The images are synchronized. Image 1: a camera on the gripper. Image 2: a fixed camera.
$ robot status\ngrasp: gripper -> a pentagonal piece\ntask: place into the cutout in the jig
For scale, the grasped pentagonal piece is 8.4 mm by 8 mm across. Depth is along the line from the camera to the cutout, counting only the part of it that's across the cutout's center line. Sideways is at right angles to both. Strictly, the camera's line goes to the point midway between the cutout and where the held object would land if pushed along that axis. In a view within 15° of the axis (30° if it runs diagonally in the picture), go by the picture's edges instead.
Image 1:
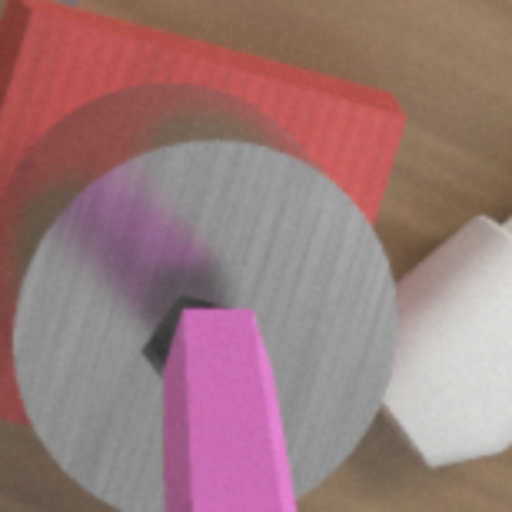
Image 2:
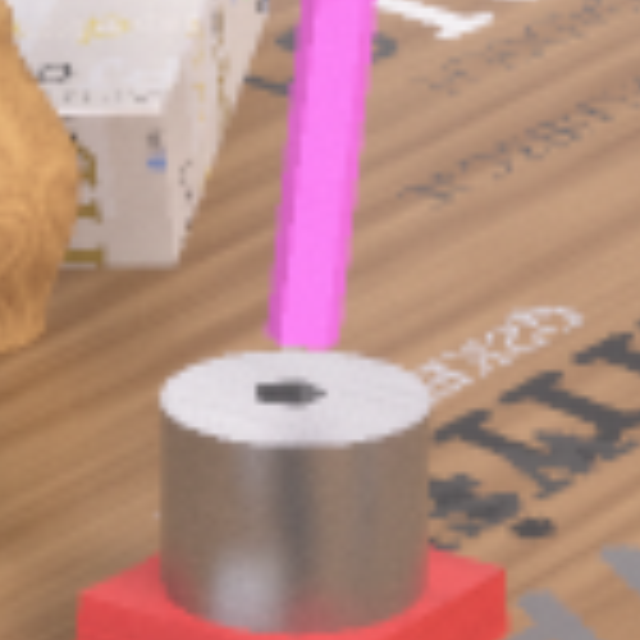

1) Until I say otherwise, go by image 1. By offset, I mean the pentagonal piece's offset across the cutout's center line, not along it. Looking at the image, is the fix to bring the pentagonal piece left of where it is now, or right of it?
The fix is to bring it left.
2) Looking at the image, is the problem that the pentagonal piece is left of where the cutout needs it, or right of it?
It's right of it.
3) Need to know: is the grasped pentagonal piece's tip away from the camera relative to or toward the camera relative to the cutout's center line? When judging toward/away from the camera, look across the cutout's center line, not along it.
Toward
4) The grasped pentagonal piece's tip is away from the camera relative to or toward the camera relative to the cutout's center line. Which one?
Toward
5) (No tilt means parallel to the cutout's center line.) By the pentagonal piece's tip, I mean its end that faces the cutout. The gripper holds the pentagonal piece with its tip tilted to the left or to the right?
The tip is tilted to the right.
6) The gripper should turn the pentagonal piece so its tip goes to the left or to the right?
So the tip goes to the left.
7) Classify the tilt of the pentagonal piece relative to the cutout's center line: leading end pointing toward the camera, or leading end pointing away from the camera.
Away
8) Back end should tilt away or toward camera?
away
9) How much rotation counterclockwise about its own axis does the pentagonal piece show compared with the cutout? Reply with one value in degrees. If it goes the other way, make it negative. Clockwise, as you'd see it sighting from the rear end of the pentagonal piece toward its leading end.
+17
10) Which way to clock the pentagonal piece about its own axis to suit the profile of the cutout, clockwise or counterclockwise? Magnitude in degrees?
17° clockwise
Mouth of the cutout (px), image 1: (198, 348)
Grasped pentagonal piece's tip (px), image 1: (217, 354)
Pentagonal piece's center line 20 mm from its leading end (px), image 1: (224, 432)
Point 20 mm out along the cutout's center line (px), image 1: (246, 434)
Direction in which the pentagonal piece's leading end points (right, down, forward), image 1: [0.00, 0.00, 1.00]
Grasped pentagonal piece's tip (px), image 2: (302, 340)
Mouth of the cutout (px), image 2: (289, 393)
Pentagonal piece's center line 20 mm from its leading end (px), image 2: (321, 168)
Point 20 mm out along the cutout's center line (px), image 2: (291, 228)
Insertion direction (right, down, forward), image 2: [-0.03, 0.94, 0.35]
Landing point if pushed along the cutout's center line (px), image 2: (302, 395)
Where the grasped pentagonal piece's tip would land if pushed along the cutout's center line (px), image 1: (202, 328)
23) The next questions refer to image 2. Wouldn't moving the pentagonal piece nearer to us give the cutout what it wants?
No
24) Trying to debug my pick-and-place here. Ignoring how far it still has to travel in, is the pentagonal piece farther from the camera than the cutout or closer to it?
Closer
